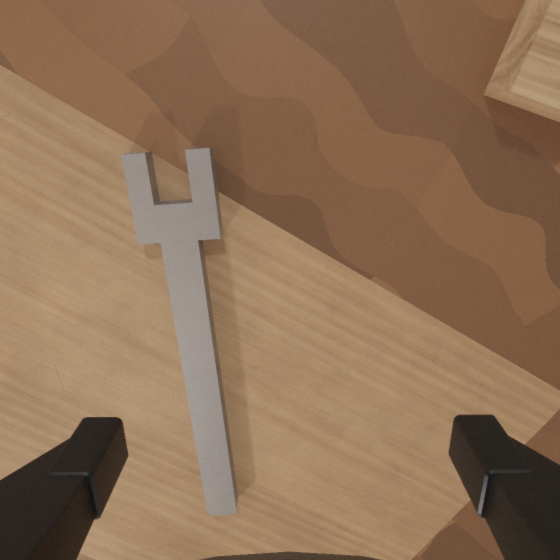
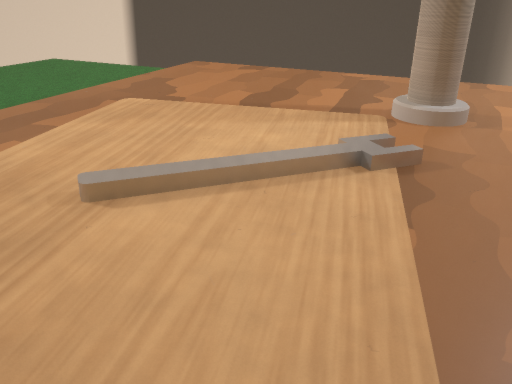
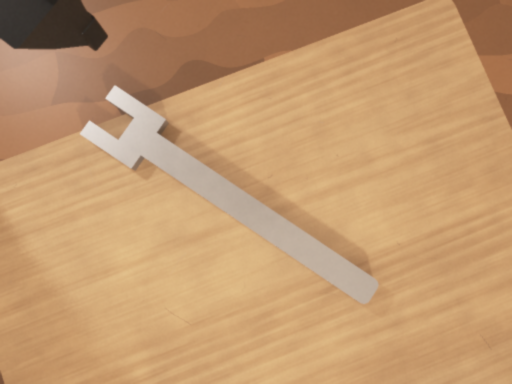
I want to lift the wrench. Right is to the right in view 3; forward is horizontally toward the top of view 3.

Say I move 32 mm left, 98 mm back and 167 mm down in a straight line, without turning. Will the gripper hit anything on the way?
No.
